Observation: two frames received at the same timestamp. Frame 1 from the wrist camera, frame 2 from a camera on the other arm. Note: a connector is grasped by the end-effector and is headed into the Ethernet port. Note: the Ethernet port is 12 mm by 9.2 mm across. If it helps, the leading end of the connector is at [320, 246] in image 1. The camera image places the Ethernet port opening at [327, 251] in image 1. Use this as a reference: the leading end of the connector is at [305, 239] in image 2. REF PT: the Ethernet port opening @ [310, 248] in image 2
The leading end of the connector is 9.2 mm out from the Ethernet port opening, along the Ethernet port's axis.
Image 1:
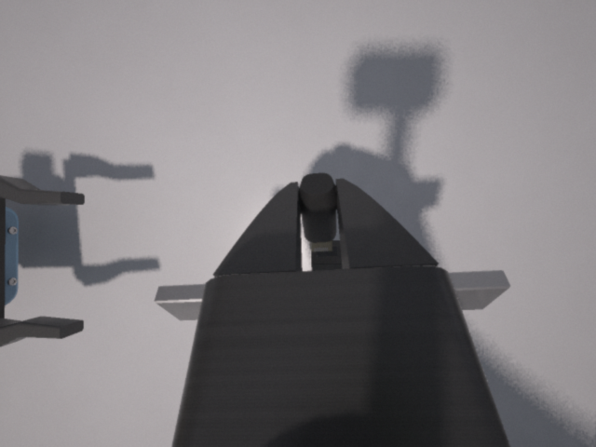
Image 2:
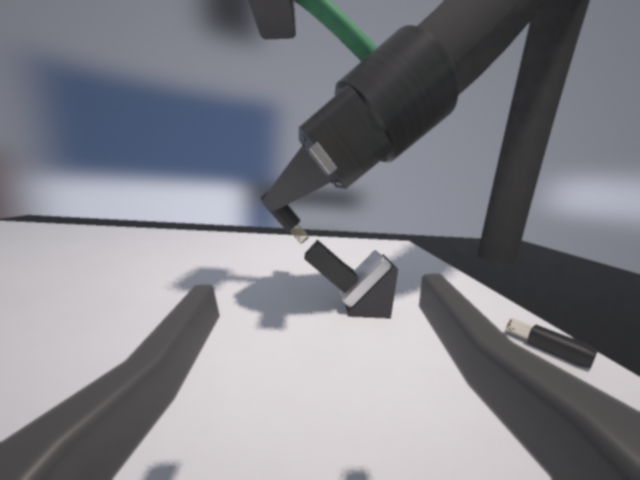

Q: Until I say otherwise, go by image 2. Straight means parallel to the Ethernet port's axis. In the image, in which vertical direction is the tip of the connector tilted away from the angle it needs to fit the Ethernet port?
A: Down

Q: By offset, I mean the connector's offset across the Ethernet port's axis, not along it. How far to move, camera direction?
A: 4.2 mm away from the camera.

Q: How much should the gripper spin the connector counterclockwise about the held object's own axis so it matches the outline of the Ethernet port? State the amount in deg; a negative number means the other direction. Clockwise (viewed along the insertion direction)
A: -3

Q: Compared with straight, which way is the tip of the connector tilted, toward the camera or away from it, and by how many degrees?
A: Away from the camera, 3°

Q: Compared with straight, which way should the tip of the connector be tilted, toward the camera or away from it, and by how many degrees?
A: Toward the camera, 3°
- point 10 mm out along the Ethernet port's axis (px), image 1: [327, 240]
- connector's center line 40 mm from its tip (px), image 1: [317, 198]
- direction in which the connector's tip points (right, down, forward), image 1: [0.10, 0.59, 0.80]
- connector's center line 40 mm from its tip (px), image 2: [274, 202]
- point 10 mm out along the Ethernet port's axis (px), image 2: [302, 241]
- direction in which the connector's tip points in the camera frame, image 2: [0.63, 0.75, 0.22]
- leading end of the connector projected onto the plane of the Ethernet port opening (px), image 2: [313, 246]
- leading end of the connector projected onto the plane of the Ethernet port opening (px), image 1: [321, 256]
